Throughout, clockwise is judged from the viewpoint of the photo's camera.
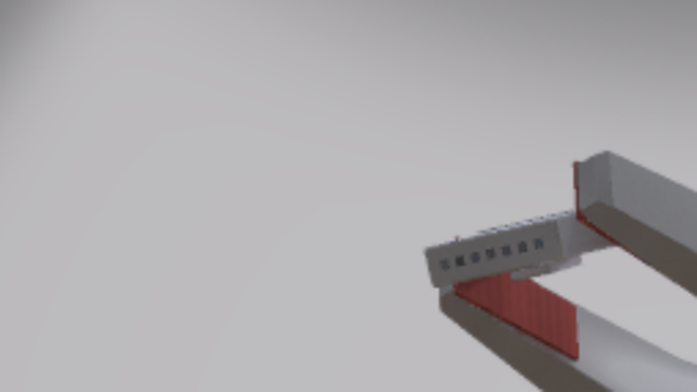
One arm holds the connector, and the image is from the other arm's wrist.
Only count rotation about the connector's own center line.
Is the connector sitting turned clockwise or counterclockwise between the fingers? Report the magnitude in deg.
16.2° clockwise
